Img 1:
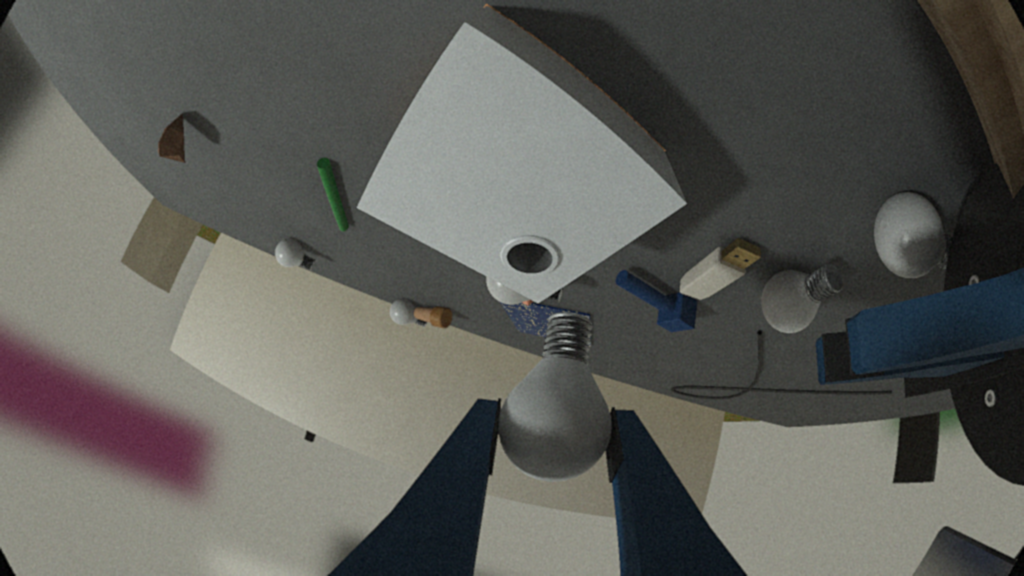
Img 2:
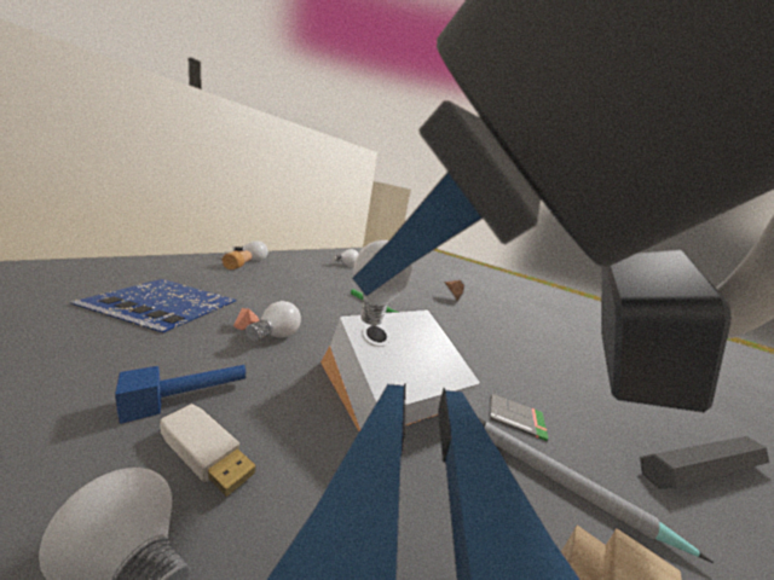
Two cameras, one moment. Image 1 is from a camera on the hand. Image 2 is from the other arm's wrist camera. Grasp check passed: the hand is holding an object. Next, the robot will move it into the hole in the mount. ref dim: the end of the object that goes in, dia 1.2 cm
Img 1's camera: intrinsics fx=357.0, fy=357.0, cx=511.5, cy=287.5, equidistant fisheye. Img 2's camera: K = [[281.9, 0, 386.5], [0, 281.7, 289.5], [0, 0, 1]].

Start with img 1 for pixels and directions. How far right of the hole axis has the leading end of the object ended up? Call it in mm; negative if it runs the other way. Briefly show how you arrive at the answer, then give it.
Leading end at x=570, y=321, hole at x=529, y=258
Gap along the axis ≈ 17.9 mm
Pushed straight in, it lands at x=570, y=269
Its miss has a component of 41.0 px right
Scale that way ≈ 3.47 px/mm
Offset = 41.0 / 3.47 = 11.8 mm
Final answer: 11.8
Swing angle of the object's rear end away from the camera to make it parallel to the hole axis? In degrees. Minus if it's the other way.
-10
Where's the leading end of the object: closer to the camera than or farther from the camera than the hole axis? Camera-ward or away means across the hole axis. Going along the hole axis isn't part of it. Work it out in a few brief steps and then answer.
Img 1: leading end at x=570, y=321, hole at x=529, y=258
Img 2: leading end at x=371, y=319, hole at x=376, y=334
Let g be the gap along the axis, d the offset away from img 1's camera, and s the offset to the right in img 1
s ≈ 11.8 mm
In img 1 it looks 15.2 mm out along the axis: 0.74 g + 0.67 d - 0.05 s = 15.2
In img 2 it looks -5.5 mm across the axis (right is positive): -0.99 d - 0.14 s = -5.5
Solving: g = 17.8 mm, d = 3.9 mm
Final answer: Farther
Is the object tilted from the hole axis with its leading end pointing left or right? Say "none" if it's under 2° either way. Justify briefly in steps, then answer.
Leading end at x=570, y=321
30 mm back along its center line: x=553, y=436
If it were straight, that would be at x=568, y=433
The difference has a component of 13.7 px left
At about 4.36 px/mm, that's 13.7 / 4.36 = 3.1 mm
Its rear end leans asin(3.1 / 30) = 6° that way, so its leading end points right
Final answer: Right
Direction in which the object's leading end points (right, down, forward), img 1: [0.19, -0.87, 0.45]
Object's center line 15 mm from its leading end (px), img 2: x=377, y=293
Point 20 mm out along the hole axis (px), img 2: x=388, y=308
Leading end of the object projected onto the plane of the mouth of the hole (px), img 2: x=361, y=342
